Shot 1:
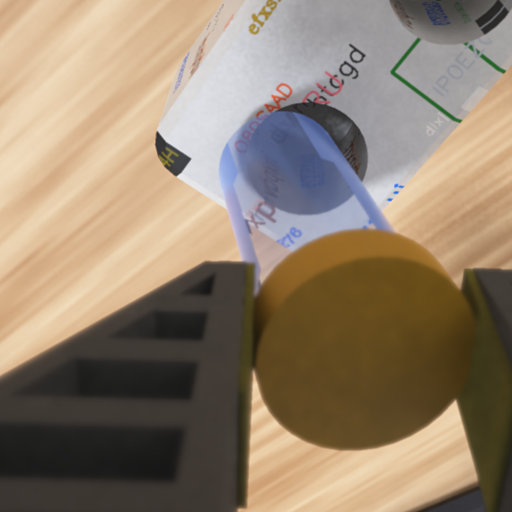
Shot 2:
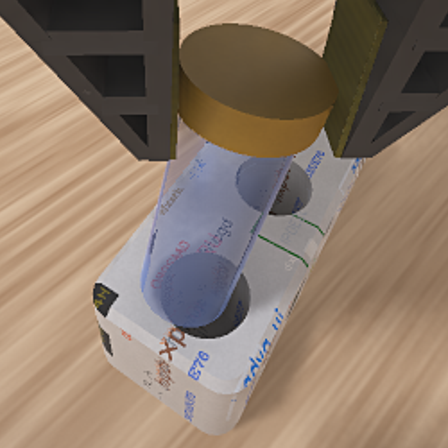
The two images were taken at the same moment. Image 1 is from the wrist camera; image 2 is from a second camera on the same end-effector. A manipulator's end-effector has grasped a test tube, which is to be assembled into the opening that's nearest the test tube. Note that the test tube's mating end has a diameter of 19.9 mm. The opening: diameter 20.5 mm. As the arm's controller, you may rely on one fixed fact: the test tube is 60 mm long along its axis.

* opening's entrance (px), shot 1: (307, 160)
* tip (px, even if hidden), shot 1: (278, 168)
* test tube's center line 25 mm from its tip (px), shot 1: (306, 228)
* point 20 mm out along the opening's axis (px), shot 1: (310, 214)
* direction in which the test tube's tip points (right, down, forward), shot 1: [-0.15, -0.46, 0.87]
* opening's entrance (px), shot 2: (205, 292)
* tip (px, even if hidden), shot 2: (184, 285)
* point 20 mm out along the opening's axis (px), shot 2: (210, 246)
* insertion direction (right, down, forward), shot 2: [0.00, 0.72, 0.70]
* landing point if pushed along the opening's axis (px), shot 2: (183, 293)
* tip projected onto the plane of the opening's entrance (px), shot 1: (278, 160)
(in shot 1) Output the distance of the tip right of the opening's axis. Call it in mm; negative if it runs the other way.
-4.8
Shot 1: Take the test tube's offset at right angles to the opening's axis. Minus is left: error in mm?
-4.8 mm
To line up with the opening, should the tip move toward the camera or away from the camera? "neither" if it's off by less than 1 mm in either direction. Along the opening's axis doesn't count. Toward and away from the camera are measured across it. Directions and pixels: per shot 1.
neither
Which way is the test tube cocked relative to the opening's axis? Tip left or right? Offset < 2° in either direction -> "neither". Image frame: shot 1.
left
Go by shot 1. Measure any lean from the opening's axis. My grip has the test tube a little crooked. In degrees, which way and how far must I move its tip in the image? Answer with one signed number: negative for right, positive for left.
-9°
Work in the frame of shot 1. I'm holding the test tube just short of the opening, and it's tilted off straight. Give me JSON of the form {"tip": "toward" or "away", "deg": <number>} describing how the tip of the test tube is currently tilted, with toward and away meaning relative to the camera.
{"tip": "away", "deg": 4}
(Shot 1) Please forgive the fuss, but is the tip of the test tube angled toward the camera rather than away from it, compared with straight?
No
